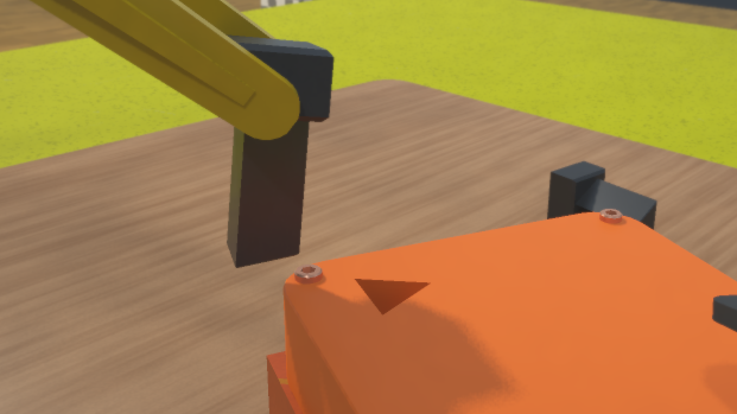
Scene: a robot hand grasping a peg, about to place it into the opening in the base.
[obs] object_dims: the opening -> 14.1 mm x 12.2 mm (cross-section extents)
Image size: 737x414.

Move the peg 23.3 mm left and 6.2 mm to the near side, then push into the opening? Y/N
No. That move goes the wrong way. Swing the peg's top 5.6° left and 8.7° to the near side, pivoting on its tip. Twist it 5.9° counterclockwise, as seen from its top. Shift the peg 23.3 mm right and 6.2 mm to the near side. Then push it straight in.
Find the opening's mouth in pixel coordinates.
(389, 291)
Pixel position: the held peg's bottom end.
(254, 256)
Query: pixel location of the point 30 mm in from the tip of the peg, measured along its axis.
(265, 87)
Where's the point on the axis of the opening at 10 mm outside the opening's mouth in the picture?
(389, 240)
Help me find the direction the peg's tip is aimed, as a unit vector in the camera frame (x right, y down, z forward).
[-0.11, 0.98, 0.16]
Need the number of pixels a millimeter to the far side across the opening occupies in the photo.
2.8
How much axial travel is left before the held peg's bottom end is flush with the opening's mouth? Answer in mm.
5.2 mm
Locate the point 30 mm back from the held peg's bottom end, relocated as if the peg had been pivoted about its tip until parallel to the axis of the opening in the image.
(245, 92)
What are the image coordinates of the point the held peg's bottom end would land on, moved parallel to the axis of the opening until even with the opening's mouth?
(255, 282)
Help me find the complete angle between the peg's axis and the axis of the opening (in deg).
10.4°
